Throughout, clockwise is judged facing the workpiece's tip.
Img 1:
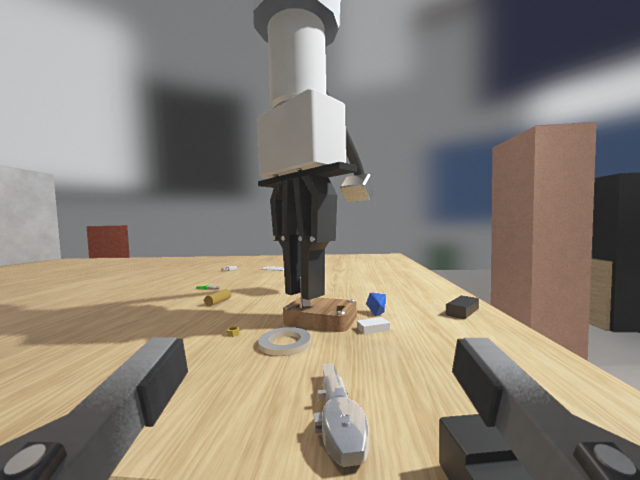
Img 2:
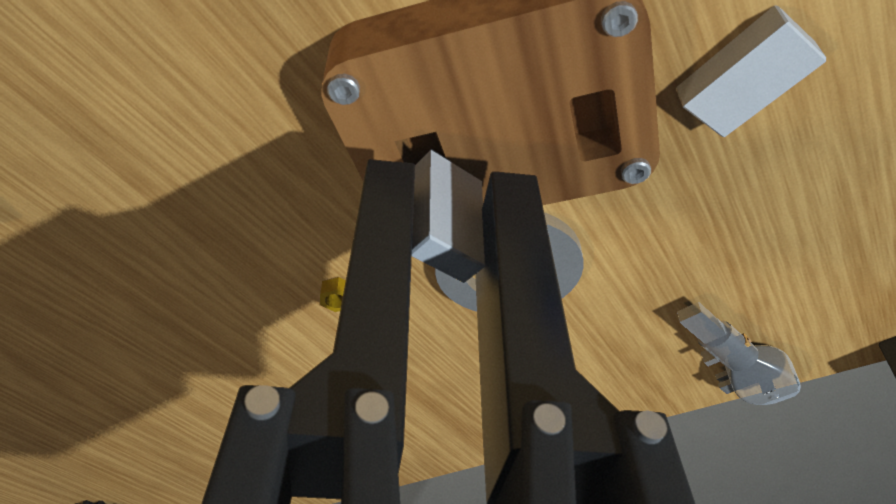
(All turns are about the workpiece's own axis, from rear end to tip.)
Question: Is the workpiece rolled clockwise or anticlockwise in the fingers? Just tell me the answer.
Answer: anticlockwise
